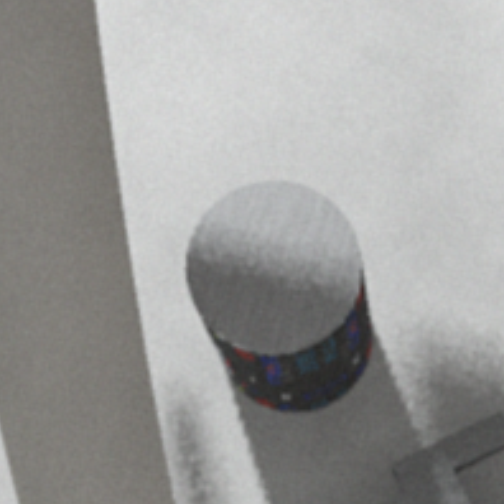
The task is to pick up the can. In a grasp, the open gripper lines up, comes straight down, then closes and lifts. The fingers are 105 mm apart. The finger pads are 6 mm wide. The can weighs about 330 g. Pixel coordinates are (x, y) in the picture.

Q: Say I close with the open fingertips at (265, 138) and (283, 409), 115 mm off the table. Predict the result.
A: It's held firmly, and lifts cleanly.
